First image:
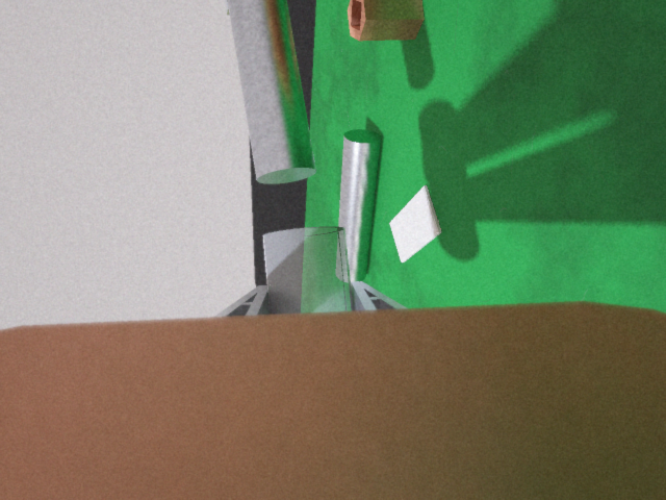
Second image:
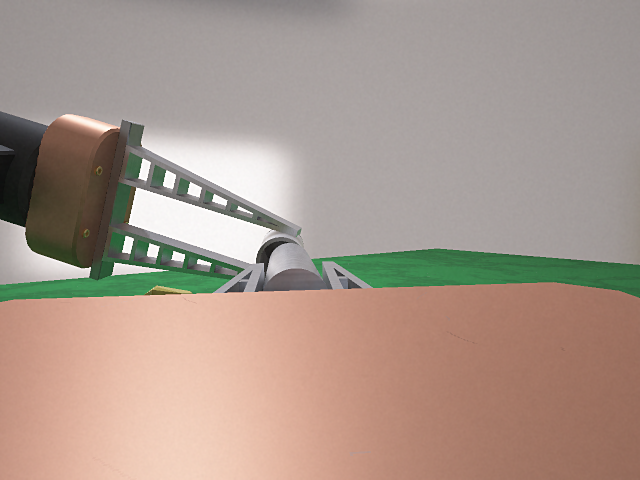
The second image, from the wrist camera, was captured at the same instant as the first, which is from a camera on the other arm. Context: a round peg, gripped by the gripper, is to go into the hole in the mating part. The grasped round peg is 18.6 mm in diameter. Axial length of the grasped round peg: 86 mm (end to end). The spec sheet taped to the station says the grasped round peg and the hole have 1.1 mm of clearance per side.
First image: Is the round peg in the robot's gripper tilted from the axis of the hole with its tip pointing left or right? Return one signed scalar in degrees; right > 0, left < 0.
4
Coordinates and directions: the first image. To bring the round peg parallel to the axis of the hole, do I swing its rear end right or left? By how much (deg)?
4° right
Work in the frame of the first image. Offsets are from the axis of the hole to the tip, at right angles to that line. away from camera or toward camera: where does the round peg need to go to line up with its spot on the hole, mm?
toward camera, 3 mm
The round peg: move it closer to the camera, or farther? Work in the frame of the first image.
Closer
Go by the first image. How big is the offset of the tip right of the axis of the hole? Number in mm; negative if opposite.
-4
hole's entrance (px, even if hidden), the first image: (304, 232)
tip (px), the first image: (286, 176)
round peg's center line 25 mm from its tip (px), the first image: (273, 98)
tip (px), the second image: (289, 263)
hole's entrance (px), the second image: (281, 261)
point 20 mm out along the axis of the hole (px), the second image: (280, 270)
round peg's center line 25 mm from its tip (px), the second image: (290, 271)
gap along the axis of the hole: 18 mm
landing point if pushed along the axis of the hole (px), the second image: (289, 256)
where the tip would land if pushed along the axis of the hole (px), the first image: (292, 234)
